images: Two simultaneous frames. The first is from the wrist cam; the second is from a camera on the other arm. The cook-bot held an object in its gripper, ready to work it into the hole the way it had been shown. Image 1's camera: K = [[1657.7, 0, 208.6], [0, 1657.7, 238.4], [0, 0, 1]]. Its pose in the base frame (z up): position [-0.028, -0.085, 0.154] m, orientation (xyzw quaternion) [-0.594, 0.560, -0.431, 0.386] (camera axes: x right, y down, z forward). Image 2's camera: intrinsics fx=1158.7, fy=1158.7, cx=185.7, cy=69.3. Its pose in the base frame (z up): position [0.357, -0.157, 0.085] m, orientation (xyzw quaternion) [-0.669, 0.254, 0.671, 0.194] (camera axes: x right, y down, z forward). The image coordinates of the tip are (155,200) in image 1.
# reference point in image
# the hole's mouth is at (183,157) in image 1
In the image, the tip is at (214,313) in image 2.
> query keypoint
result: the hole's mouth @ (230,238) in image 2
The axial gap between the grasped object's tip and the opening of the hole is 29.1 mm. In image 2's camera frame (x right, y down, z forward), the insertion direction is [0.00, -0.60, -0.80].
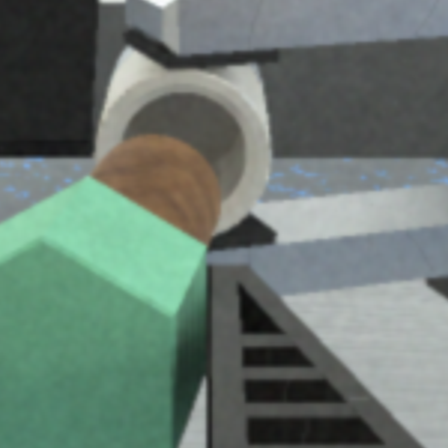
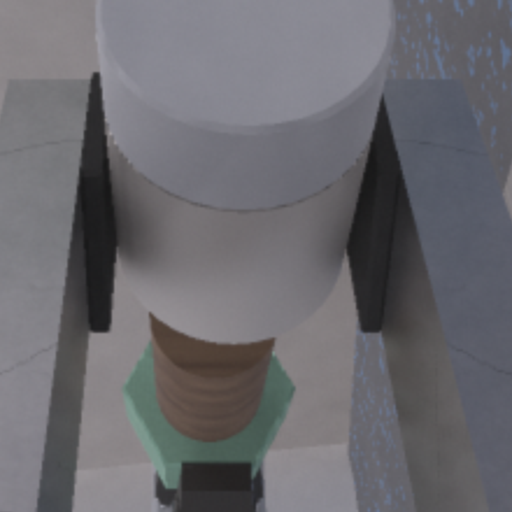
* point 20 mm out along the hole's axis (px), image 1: (181,191)
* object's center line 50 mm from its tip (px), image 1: (82,320)
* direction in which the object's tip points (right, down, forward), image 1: [0.14, -0.30, 0.94]
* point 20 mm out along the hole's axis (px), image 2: (226,308)
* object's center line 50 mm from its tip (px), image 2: (208,395)
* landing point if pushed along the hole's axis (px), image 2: (218,213)
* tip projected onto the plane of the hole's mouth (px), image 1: (160,148)
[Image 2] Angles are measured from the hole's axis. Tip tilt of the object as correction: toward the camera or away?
As correction, the tip should be tilted 8° away from the camera.
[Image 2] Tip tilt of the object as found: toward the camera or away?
As found, the tip is tilted 8° toward the camera.
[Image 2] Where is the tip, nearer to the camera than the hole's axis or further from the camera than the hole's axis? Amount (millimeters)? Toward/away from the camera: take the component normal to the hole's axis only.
further, 3 mm
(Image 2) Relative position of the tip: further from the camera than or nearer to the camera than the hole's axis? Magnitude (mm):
further, 3 mm
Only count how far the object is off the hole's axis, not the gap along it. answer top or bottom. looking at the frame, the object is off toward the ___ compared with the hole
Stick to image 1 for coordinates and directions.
top
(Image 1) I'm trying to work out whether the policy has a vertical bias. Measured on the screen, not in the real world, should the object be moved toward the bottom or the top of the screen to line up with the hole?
Bottom
